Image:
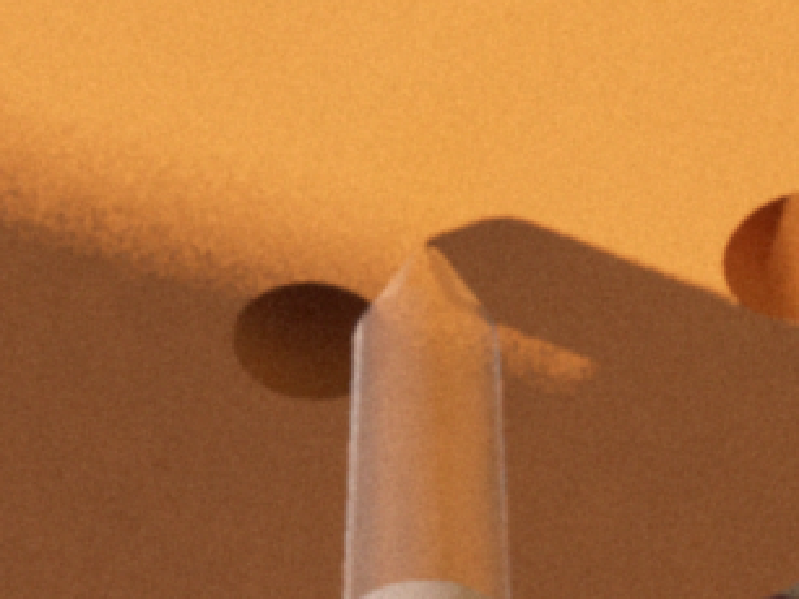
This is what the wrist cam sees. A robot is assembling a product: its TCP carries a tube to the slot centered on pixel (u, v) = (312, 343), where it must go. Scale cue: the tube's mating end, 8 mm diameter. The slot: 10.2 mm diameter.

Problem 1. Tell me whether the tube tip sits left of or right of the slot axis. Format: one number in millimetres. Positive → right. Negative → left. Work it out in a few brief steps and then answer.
Tip at (426, 260), slot at (312, 343)
Gap along the axis ≈ 1.8 mm
Pushed straight in, it lands at (426, 241)
Its miss has a component of 110.3 px right
Scale that way ≈ 16.32 px/mm
Offset = 110.3 / 16.32 = 6.8 mm
=> 6.8
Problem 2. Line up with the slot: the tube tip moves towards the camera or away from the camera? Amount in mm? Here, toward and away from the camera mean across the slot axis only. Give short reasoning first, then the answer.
Tip at (426, 260), slot at (312, 343)
Gap along the axis ≈ 1.8 mm
Pushed straight in, it lands at (426, 241)
Its miss has a component of 106.2 px towards the camera
Scale that way ≈ 12.38 px/mm
Offset = 106.2 / 12.38 = 8.6 mm
=> away, 8.6 mm
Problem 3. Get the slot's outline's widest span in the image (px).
161 px
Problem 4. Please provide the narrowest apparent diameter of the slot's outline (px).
118 px
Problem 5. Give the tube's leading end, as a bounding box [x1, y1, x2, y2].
[409, 246, 443, 273]
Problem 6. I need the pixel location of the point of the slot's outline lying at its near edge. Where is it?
(313, 281)
